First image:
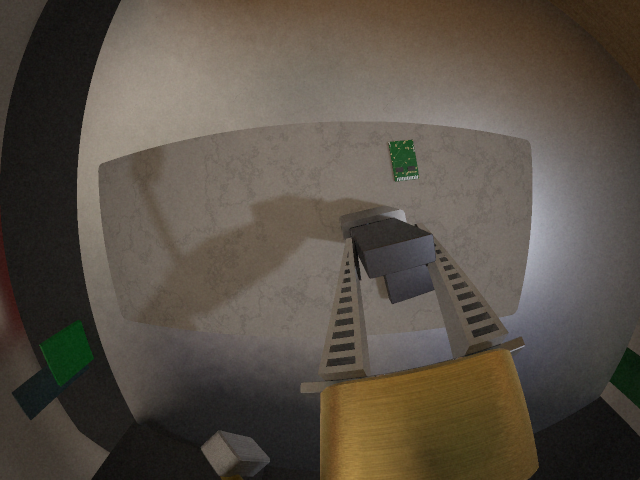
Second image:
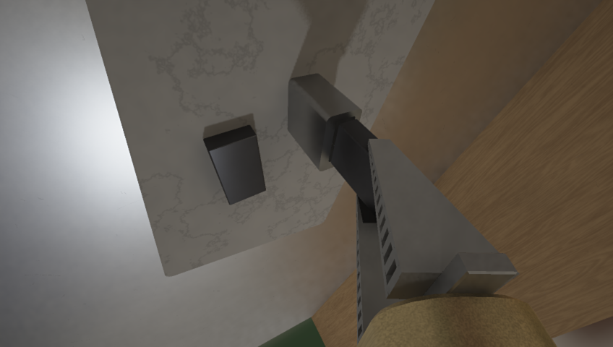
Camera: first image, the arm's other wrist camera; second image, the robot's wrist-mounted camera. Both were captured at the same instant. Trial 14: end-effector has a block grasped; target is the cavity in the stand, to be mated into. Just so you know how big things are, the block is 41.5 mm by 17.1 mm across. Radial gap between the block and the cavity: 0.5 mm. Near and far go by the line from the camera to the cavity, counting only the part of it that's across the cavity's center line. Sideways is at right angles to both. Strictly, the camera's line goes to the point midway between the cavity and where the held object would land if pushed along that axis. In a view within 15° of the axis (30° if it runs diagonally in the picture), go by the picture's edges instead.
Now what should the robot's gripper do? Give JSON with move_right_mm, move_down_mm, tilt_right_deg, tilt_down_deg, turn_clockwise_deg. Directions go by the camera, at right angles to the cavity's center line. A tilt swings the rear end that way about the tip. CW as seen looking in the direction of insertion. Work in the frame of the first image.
{"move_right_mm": 0.0, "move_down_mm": 0.3, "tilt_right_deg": -1, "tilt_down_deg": 0, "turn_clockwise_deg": 0}
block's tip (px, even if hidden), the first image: (375, 232)
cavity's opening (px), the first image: (374, 232)
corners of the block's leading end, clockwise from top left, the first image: (350, 229), (395, 218), (398, 236), (354, 247)
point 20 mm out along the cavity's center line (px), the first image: (379, 236)
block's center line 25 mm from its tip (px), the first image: (381, 238)
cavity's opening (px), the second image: (341, 140)
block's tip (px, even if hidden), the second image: (342, 142)
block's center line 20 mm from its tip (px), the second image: (358, 158)
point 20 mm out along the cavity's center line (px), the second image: (356, 156)
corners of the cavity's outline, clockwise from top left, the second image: (336, 121), (355, 115), (345, 156), (328, 162)
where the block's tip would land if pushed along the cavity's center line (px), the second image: (341, 140)
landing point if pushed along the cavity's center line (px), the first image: (374, 232)
